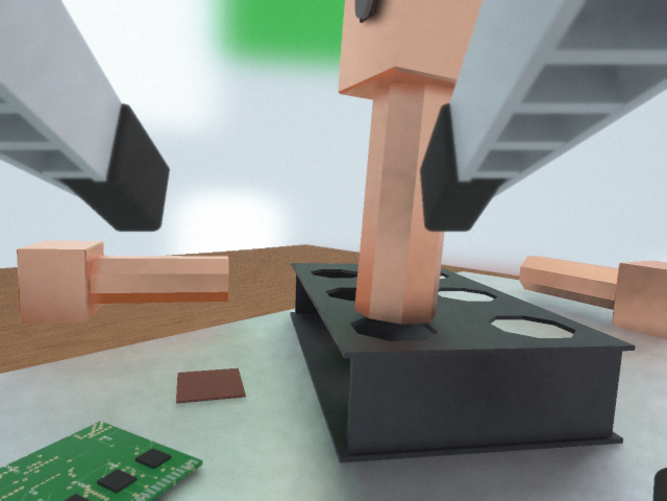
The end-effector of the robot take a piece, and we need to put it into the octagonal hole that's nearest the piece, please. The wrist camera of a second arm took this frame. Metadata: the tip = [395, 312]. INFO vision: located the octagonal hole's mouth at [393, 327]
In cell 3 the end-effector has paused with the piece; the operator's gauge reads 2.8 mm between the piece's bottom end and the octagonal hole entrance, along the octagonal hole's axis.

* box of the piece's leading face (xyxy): [356, 303, 434, 324]
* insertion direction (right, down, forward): [-0.04, 0.99, 0.12]
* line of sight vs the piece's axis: 76°
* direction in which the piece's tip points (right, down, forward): [-0.08, 0.99, 0.12]
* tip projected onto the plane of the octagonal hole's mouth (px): [394, 319]
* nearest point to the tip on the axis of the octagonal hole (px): [393, 321]
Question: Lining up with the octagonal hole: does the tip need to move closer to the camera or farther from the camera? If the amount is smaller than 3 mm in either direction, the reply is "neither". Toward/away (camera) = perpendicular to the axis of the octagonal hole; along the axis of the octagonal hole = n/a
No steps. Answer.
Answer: closer
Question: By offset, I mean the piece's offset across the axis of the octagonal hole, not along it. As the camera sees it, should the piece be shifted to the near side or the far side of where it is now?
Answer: the near side
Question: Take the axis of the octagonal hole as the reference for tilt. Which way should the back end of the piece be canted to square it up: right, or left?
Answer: It should be canted left.
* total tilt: 2°
